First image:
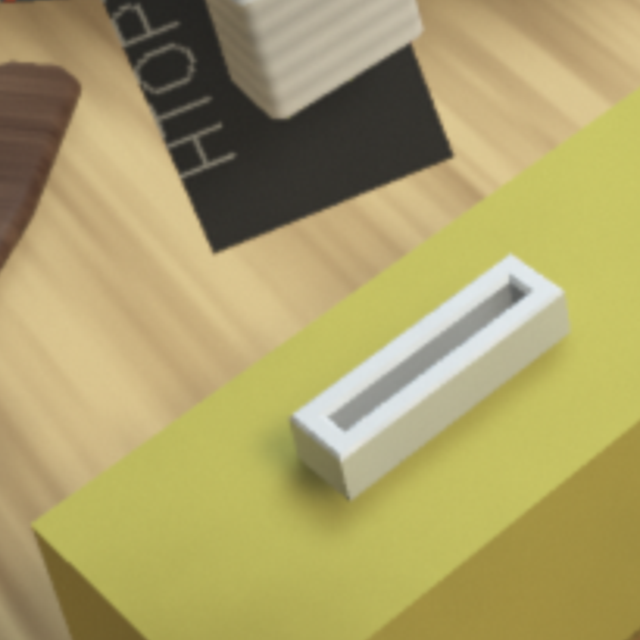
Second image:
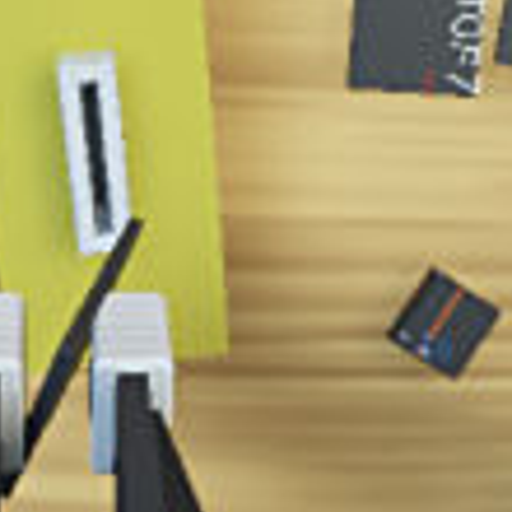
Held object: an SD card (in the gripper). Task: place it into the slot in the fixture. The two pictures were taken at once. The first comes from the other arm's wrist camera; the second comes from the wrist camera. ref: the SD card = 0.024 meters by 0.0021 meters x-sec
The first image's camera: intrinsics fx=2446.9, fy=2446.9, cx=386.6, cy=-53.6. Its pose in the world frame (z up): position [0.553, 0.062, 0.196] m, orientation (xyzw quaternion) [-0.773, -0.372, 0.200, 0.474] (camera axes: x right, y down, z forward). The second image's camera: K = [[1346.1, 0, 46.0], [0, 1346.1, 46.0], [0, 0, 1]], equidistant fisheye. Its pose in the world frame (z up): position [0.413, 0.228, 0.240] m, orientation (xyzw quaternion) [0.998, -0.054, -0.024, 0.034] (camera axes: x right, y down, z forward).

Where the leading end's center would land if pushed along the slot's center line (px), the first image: [374, 392]
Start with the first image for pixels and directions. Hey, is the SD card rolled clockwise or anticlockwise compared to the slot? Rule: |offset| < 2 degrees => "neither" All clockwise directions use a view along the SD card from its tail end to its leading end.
Clockwise
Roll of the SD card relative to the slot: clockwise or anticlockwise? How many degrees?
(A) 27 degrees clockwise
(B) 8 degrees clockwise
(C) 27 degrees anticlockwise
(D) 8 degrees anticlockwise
A
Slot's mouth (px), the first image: [428, 351]
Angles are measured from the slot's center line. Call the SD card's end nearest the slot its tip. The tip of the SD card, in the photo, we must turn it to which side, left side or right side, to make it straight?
left
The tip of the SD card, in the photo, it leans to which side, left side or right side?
right
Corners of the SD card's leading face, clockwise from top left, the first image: [211, 245], [450, 148], [455, 158], [213, 256]
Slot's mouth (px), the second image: [96, 162]
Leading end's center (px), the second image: [106, 289]
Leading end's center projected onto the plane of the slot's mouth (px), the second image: [101, 206]
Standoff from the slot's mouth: 26 mm
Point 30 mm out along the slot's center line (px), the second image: [100, 254]
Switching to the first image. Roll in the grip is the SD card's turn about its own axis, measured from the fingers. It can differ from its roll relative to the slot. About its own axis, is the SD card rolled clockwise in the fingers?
Yes
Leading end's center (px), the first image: [333, 201]
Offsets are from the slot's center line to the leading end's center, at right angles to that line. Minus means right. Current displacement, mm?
6 mm
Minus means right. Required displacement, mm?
-6 mm
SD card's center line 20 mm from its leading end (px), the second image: [62, 371]
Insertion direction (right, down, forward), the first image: [0.14, 0.79, 0.60]
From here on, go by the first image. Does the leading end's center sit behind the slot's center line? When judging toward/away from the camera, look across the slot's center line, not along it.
No
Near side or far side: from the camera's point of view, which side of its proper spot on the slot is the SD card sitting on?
Near side
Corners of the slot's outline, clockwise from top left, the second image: [77, 84], [97, 82], [114, 236], [95, 238]
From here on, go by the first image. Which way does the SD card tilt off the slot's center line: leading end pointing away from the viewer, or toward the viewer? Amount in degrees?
Toward, 14 degrees
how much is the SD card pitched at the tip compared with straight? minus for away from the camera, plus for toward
+14°
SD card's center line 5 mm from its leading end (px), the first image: [314, 157]
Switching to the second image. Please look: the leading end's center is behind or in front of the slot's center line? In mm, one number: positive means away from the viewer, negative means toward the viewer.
7
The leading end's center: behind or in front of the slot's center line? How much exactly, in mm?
Behind, 7 mm
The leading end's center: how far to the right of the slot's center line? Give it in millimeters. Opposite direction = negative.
0
